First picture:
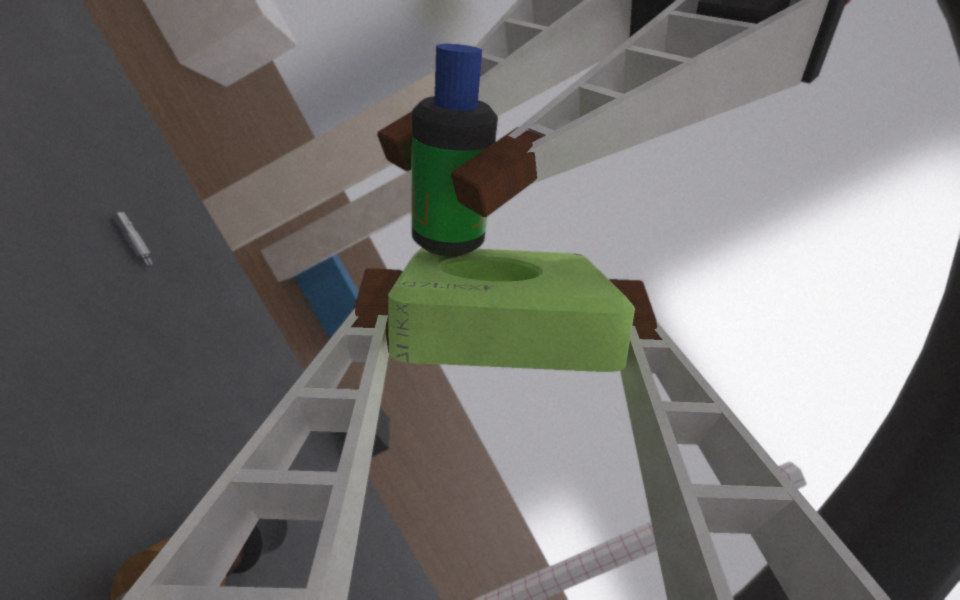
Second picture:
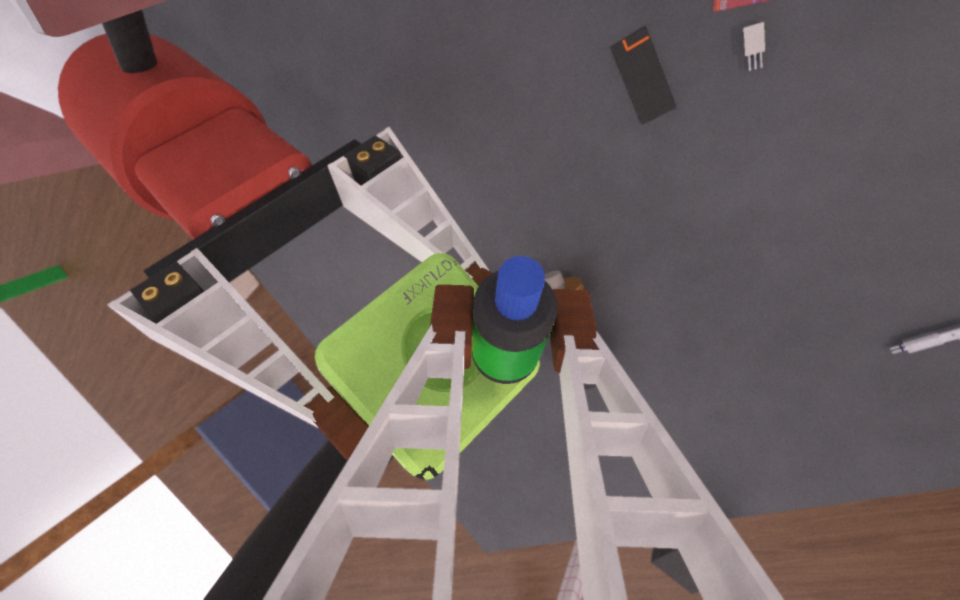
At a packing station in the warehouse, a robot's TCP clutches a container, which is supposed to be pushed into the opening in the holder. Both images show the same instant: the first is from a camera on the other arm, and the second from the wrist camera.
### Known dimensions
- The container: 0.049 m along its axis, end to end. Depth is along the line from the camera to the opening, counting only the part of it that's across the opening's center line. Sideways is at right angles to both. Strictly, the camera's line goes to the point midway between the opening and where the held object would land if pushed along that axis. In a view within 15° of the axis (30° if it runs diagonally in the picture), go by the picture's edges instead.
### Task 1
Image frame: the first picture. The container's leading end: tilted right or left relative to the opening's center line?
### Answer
left

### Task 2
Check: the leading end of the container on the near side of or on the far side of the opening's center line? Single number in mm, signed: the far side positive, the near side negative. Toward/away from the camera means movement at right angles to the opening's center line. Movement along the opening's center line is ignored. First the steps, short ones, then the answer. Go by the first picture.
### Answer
The first picture: leading end at (448, 241), opening at (490, 267)
The second picture: leading end at (505, 353), opening at (445, 347)
Let g be the gap along the axis, d the offset away from the first picture's camera, and s the offset to the right in the first picture
s ≈ -11.8 mm
In the first picture it looks 6.7 mm out along the axis: 0.97 g + 0.23 d + 0.01 s = 6.7
In the second picture it looks 12.0 mm across the axis (down is positive): 0.99 d + 0.14 s = 12.0
Solving: g = 3.8 mm, d = 13.8 mm
Answer: 13.8

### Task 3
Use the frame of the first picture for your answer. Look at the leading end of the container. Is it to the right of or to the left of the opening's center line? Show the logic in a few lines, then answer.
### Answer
Leading end at (448, 241), opening at (490, 267)
Gap along the axis ≈ 3.7 mm
Pushed straight in, it lands at (447, 254)
Its miss has a component of 43.4 px left
Scale that way ≈ 3.68 px/mm
Offset = 43.4 / 3.68 = 11.8 mm
Answer: left

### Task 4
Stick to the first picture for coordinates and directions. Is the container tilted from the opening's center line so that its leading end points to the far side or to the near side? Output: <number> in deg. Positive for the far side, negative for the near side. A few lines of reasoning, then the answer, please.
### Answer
If it were straight, the container would be seen about 79° from end-on
It's seen about 60° from end-on
Its tail end leans 79 - 60 = 19° to the near side, so its leading end points to the far side
Answer: 19
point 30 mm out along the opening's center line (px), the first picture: (498, 145)
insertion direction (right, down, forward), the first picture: [-0.05, 0.95, 0.30]
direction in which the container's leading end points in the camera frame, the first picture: [-0.09, 0.80, 0.59]
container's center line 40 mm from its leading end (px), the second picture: (517, 294)
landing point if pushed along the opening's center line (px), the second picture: (501, 355)

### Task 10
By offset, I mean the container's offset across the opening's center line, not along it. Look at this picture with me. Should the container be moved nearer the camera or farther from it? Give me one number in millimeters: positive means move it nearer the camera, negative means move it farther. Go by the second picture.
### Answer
+15.1 mm

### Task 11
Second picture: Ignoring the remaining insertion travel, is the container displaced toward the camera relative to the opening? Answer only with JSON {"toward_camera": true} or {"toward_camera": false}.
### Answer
{"toward_camera": false}

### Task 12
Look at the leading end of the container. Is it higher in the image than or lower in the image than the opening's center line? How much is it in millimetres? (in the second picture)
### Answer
lower, 10.1 mm
